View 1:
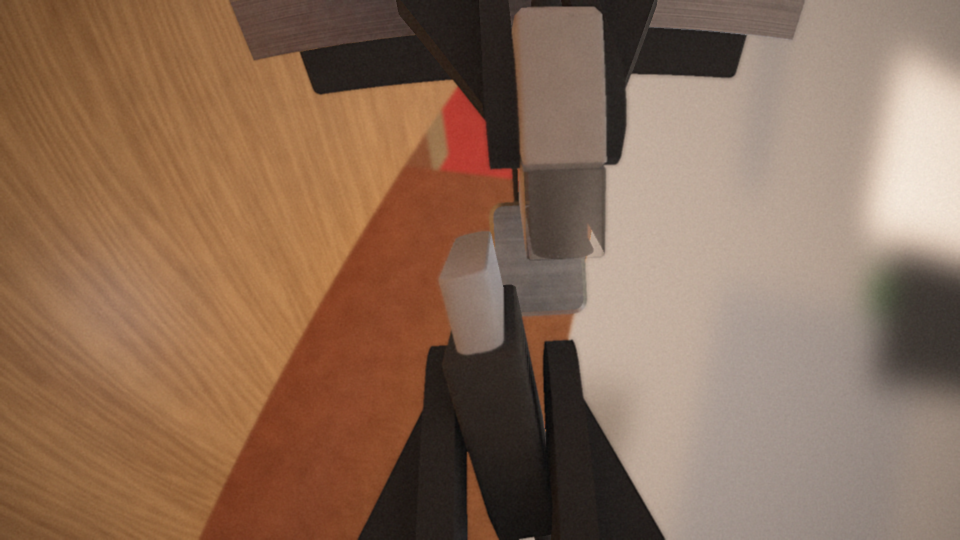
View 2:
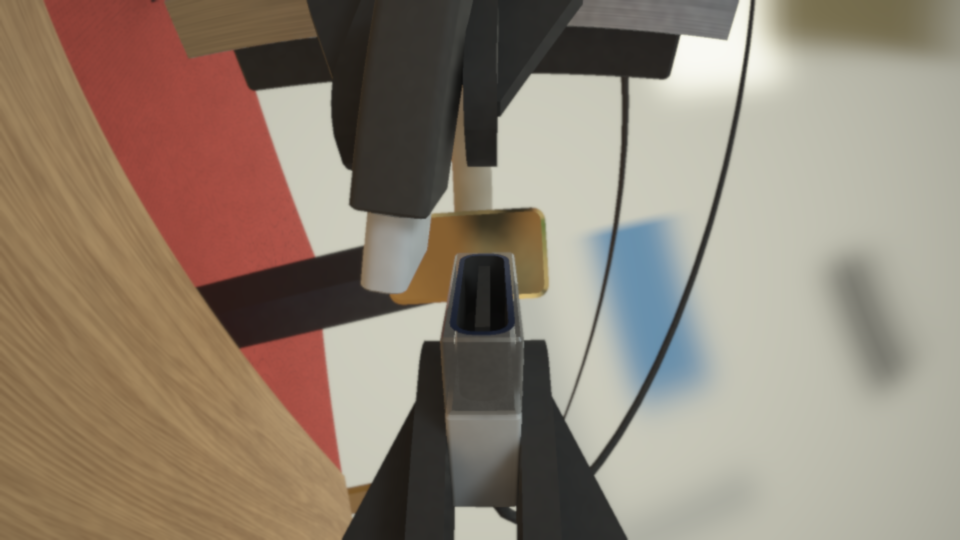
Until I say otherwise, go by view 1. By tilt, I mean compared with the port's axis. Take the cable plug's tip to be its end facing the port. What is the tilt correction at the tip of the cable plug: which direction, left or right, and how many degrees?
Right, 9°

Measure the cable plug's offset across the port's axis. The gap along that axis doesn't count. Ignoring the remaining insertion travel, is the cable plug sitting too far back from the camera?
No.

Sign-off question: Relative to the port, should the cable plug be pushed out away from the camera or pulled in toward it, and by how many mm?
Out away from the camera, 4.9 mm

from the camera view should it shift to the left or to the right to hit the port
to the right

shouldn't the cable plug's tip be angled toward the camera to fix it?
yes

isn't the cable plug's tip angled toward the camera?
no

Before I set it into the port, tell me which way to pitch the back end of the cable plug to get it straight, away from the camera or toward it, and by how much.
Away from the camera by 5°
